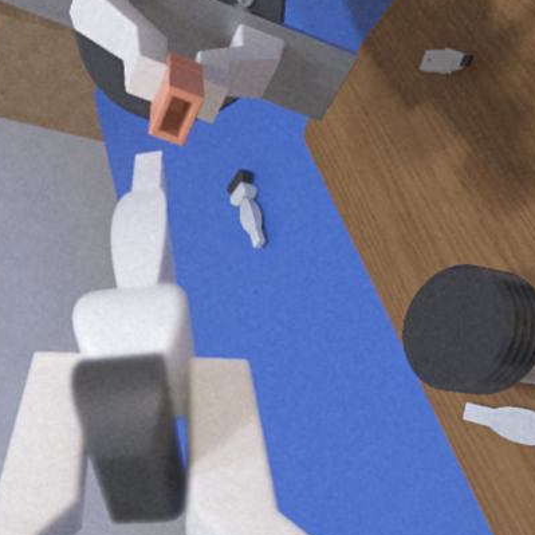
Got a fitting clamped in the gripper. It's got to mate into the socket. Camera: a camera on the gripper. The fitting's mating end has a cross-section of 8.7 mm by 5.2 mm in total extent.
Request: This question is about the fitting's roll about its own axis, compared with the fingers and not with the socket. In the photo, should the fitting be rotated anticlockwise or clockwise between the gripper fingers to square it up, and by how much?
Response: It should be rotated 11° clockwise between the fingers.
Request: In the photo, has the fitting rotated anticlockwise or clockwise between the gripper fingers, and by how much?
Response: It has rotated 11° anticlockwise between the fingers.
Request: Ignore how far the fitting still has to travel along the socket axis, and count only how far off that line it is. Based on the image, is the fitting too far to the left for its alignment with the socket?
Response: Yes
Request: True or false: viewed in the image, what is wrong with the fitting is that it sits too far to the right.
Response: False
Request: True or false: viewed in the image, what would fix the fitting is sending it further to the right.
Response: True
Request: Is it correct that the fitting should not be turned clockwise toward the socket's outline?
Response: No
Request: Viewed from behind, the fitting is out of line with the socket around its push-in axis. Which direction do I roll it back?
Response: Clockwise
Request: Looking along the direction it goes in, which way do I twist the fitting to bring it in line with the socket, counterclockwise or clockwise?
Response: Twist it 30° clockwise.
